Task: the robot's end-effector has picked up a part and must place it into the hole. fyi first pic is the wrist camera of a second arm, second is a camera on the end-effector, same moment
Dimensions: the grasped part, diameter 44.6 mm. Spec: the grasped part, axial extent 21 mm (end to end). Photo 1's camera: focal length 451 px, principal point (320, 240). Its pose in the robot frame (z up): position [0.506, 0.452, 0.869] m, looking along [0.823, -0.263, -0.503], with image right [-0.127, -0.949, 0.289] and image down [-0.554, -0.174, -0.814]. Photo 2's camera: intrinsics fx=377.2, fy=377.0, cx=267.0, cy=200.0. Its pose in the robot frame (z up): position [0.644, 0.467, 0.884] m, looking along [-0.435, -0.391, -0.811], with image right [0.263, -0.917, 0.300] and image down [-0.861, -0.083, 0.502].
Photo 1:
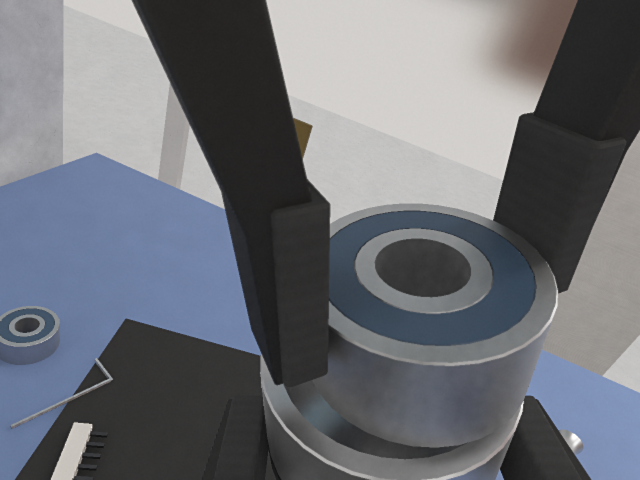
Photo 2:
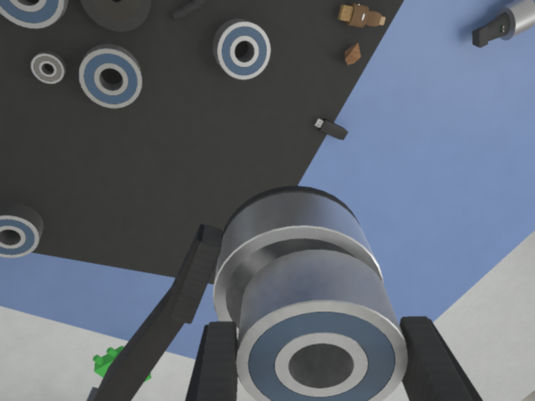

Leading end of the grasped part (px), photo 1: (413, 344)
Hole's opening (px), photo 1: (388, 354)
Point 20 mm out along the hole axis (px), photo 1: (397, 280)
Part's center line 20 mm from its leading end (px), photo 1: (421, 268)
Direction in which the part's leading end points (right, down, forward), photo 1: [0.04, 0.82, 0.57]
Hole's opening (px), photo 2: (298, 299)
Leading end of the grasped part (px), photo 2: (314, 309)
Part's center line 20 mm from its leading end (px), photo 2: (320, 364)
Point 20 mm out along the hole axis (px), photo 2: (305, 351)
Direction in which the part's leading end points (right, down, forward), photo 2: [0.02, -0.46, 0.89]
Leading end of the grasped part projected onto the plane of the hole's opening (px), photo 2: (312, 303)
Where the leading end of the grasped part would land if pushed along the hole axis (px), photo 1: (411, 353)

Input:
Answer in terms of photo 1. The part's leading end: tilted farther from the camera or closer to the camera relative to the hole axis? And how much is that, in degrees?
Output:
Farther, 1.5 deg

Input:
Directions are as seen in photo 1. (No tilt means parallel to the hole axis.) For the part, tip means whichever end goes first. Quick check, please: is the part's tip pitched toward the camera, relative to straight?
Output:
No

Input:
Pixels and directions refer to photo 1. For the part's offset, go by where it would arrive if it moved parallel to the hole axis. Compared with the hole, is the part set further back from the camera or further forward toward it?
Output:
Further back

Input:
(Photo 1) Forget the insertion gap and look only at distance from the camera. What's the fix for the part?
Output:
Move it toward the camera.

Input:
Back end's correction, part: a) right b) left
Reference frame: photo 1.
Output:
a

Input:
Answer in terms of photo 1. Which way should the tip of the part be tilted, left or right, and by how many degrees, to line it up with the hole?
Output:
Left, 1.9 degrees
